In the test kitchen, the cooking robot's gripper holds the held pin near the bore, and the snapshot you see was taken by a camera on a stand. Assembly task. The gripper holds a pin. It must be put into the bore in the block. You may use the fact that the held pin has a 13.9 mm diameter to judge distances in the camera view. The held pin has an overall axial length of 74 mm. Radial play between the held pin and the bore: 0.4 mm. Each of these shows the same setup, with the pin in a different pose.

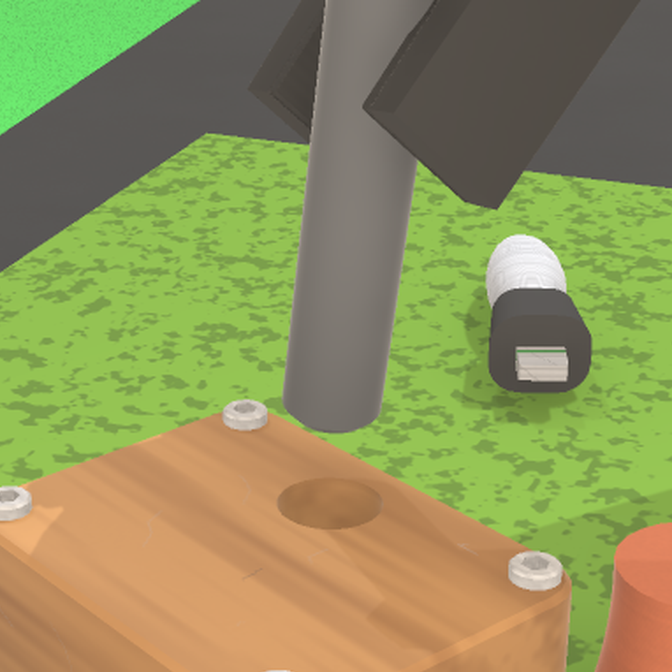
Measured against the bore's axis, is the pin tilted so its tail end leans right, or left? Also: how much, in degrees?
Right, 6 deg
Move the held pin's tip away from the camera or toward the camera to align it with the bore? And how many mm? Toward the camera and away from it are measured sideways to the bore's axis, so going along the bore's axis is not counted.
Toward, 9 mm

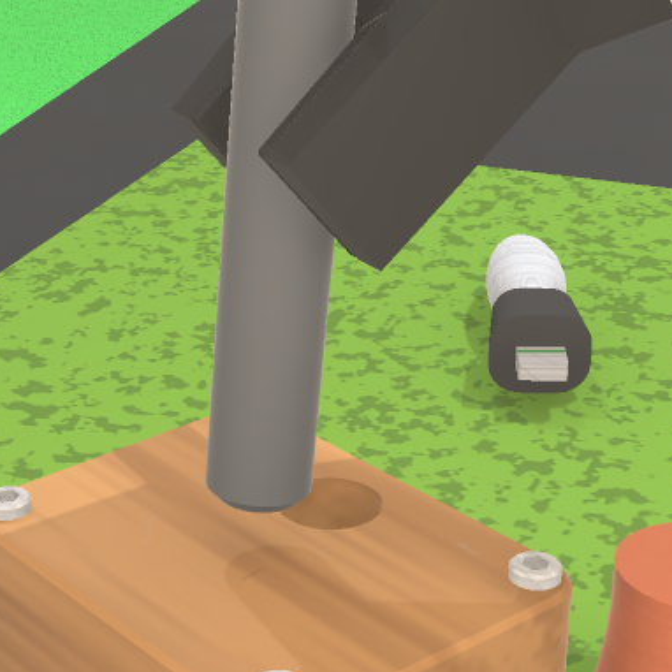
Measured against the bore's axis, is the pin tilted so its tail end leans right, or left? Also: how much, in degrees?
Right, 5 deg
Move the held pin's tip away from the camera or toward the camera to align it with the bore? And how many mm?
Away, 12 mm

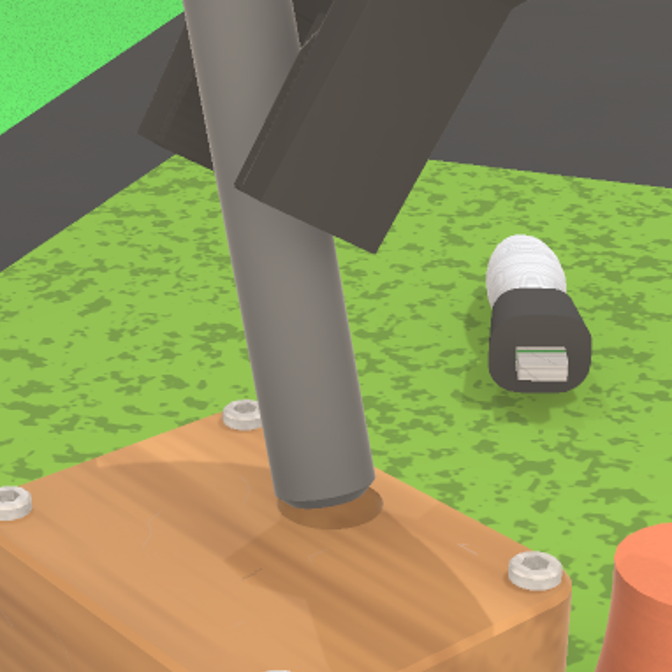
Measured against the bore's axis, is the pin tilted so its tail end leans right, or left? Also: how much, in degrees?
Left, 10 deg
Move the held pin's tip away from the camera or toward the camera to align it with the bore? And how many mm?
Away, 2 mm

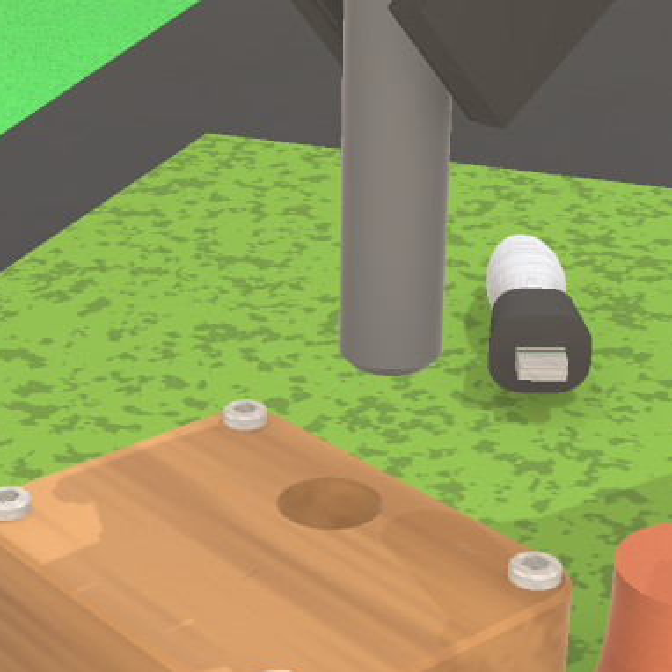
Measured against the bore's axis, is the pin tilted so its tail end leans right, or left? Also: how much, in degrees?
0 deg
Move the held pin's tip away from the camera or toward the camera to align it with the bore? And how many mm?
Toward, 6 mm

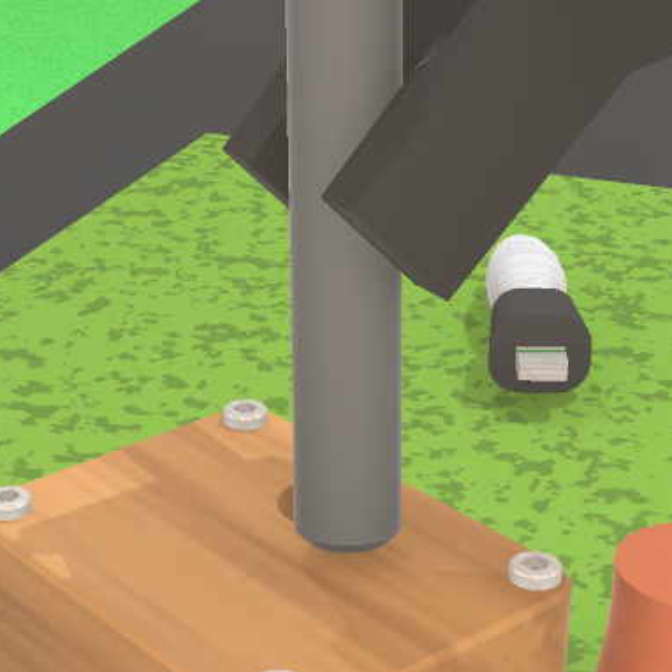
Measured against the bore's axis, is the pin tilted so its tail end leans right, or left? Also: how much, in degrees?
Left, 1 deg
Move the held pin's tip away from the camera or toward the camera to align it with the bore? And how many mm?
Away, 14 mm

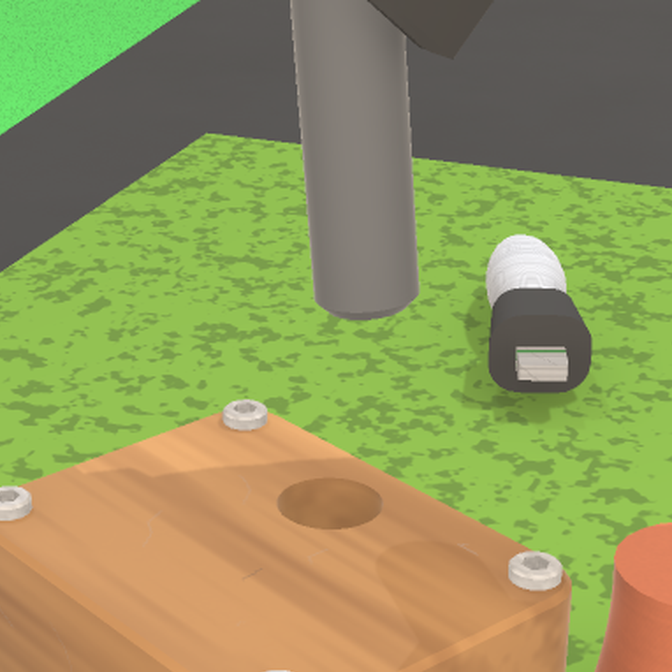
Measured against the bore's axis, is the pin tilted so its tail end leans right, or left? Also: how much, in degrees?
Left, 5 deg
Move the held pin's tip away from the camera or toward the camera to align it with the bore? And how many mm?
Toward, 4 mm

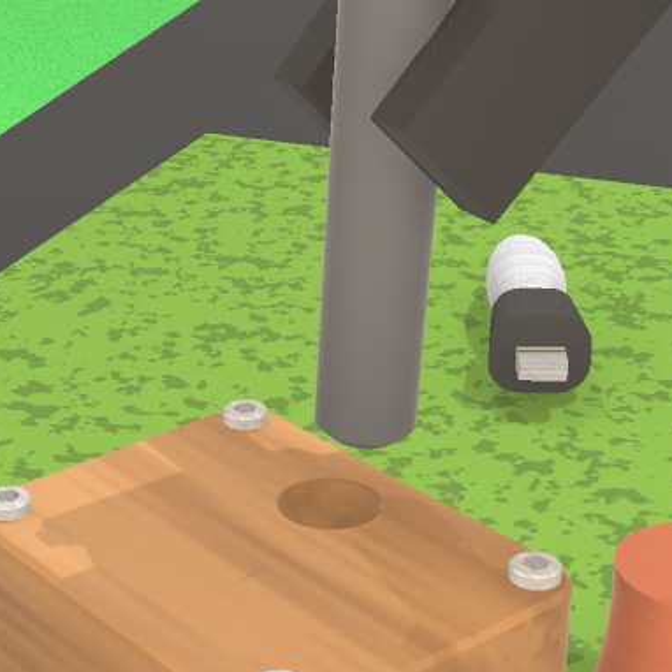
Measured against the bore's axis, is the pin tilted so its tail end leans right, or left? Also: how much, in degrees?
Right, 3 deg
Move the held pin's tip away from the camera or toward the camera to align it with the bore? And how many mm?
Toward, 4 mm

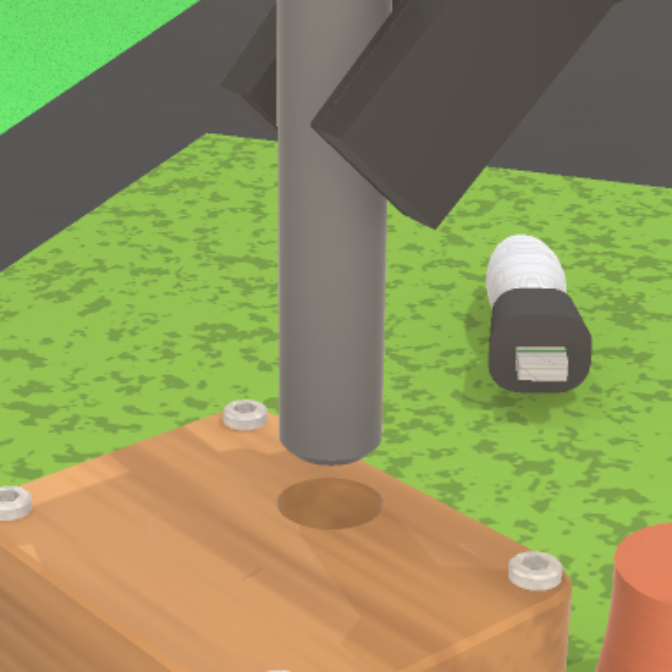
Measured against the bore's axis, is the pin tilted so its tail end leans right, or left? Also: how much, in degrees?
0 deg
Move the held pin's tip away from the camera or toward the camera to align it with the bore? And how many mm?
0 mm
